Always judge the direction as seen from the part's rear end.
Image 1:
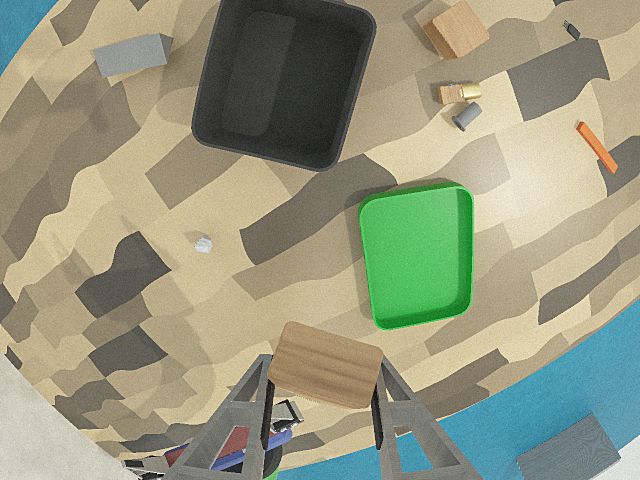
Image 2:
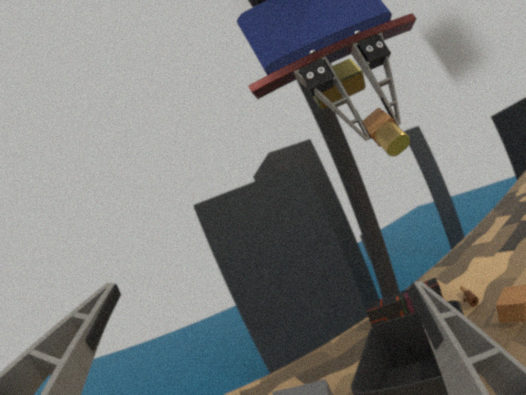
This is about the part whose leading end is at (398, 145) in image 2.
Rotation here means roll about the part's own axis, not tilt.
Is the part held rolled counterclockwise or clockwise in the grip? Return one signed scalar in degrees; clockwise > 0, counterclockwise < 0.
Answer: 18
